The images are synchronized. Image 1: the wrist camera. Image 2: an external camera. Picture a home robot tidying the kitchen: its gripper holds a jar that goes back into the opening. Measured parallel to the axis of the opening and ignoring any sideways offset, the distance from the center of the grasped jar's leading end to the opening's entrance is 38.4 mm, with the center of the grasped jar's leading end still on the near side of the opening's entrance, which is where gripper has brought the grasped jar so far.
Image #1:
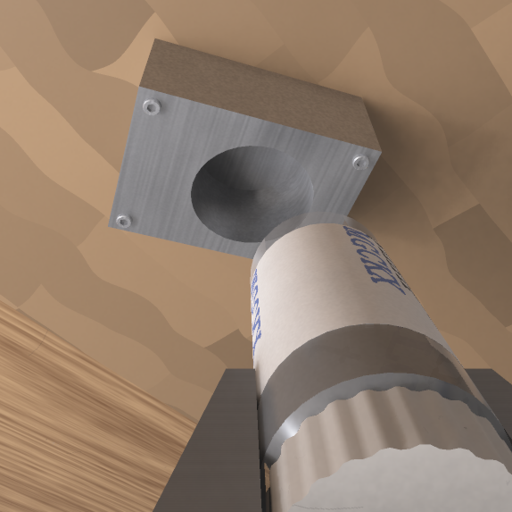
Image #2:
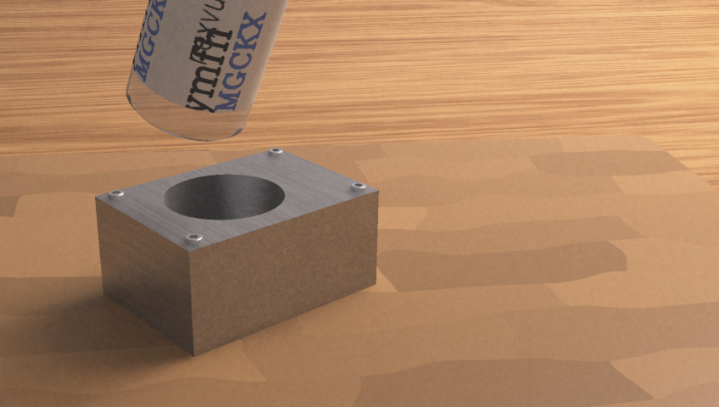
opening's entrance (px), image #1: [252, 197]
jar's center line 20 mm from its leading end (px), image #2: [201, 57]
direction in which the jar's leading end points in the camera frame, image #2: [-0.34, 0.78, 0.53]
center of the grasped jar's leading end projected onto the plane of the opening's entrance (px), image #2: [191, 213]
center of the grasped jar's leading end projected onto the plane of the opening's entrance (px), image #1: [306, 196]
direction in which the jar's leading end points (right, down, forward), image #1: [0.00, -0.23, 0.97]

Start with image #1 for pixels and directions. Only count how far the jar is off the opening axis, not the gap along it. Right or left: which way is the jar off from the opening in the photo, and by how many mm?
Right, 19.5 mm

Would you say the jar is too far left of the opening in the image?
No
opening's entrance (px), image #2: [224, 195]
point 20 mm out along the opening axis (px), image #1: [253, 234]
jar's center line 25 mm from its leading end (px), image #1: [331, 314]
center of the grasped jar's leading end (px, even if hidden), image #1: [318, 274]
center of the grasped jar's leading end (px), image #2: [186, 108]

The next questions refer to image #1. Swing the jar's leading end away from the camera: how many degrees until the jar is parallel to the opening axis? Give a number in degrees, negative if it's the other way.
-22

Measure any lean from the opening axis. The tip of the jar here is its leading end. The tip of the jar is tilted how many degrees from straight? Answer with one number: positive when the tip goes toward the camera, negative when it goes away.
-22°
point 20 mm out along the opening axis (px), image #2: [222, 144]

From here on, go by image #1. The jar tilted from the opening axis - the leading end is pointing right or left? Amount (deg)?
2° left

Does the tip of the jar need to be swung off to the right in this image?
Yes.

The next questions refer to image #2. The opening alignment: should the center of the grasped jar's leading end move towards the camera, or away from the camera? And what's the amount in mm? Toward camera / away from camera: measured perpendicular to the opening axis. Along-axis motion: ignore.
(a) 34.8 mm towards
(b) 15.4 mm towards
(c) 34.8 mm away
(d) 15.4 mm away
d

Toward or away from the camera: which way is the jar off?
Toward the camera
